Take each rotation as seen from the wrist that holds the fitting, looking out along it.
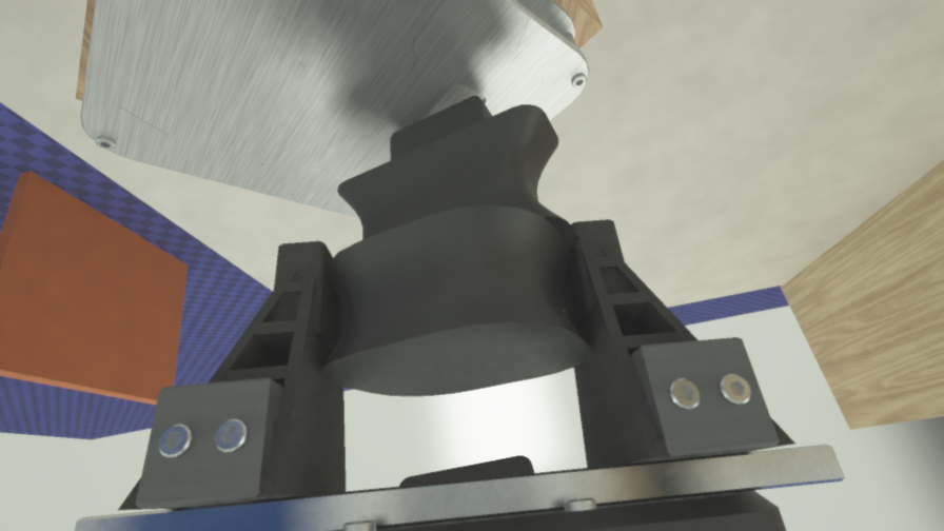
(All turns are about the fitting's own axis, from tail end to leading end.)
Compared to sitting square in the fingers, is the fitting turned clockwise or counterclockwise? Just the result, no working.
counterclockwise
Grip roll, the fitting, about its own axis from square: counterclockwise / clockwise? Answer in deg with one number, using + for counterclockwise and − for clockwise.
27.4
